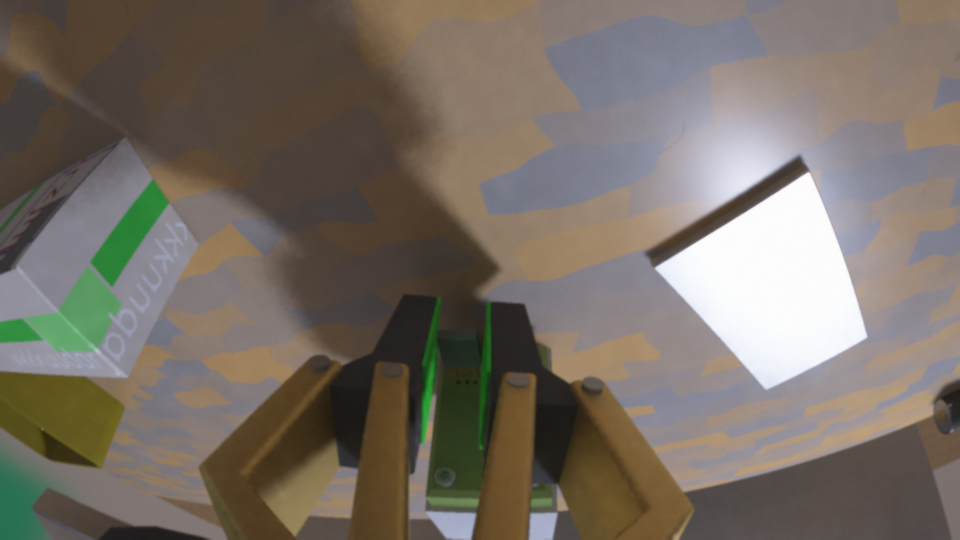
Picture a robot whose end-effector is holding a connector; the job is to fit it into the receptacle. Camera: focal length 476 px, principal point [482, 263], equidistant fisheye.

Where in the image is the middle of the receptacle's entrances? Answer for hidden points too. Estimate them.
[471, 382]
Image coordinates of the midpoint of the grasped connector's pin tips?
[466, 376]
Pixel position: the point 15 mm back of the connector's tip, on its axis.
[460, 348]
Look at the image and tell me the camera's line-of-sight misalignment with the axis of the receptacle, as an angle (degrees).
31
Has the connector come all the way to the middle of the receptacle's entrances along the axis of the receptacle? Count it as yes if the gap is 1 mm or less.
yes
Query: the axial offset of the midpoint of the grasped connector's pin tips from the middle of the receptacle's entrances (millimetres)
0
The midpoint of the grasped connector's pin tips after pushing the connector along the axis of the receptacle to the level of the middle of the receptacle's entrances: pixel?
[466, 376]
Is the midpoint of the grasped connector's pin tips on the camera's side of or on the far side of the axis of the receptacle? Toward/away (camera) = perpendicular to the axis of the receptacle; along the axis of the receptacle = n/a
far side
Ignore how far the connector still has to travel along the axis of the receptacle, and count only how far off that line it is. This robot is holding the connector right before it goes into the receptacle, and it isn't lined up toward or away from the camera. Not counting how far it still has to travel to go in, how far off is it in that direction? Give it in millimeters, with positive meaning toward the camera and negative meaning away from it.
-2 mm
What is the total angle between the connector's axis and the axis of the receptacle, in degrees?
0
